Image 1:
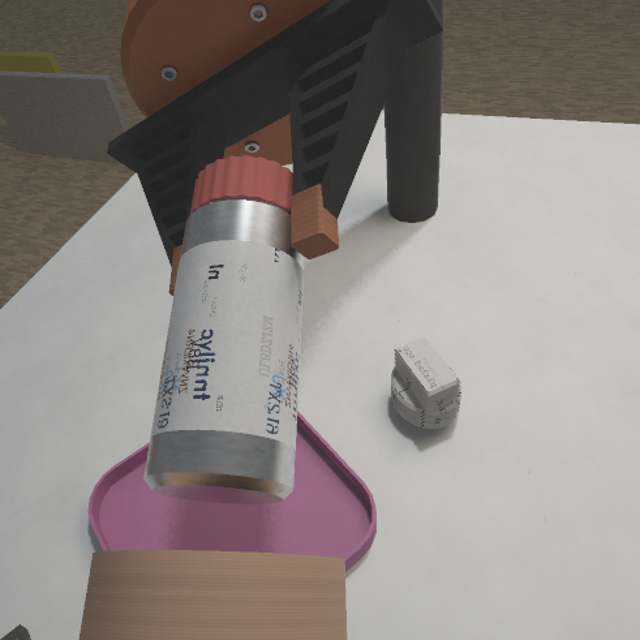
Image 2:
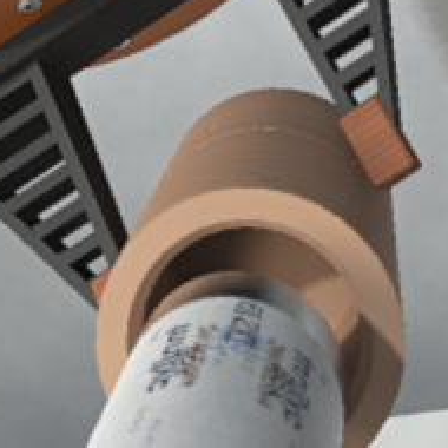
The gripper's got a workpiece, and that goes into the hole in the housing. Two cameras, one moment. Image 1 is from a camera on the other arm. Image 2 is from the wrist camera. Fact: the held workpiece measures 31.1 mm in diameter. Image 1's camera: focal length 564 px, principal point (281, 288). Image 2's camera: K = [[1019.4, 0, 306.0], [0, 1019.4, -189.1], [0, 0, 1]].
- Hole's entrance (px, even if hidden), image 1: (221, 557)
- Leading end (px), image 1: (218, 495)
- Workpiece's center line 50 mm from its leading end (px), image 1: (240, 282)
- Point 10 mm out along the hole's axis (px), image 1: (224, 504)
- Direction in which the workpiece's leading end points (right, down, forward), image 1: [-0.06, 0.89, -0.46]
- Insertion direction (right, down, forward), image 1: [-0.02, 0.88, -0.47]
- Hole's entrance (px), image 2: (249, 343)
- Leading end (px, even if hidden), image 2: (241, 369)
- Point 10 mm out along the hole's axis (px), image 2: (242, 378)
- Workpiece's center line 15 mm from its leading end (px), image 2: (224, 432)
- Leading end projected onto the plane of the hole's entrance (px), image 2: (249, 329)
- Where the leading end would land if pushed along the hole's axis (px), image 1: (213, 557)
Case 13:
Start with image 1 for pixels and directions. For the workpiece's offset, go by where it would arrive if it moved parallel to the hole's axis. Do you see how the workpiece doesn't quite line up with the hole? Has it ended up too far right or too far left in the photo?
It's ended up too far left.
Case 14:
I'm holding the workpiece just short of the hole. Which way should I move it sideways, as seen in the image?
Right.
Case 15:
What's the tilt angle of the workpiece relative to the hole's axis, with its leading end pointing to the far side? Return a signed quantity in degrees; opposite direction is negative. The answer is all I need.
1.0
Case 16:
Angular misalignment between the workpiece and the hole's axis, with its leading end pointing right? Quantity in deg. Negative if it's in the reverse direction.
-2.2
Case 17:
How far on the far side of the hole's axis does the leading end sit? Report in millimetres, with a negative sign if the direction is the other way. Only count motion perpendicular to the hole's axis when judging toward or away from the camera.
-1.6
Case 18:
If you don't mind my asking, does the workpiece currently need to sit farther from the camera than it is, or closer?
farther
